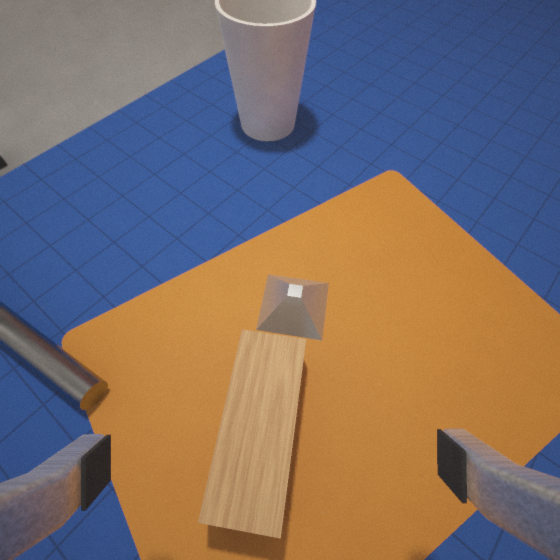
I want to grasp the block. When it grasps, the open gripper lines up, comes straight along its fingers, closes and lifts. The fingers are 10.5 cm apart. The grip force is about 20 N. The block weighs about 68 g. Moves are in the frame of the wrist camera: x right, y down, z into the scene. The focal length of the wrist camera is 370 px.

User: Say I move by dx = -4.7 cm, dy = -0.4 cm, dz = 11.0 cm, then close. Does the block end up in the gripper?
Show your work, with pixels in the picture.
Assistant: Open fingertips: [115, 364] and [285, 362]
Their height above the table: 1.0 cm
Way in: a finger hits the block at [300, 385].
Answer: No
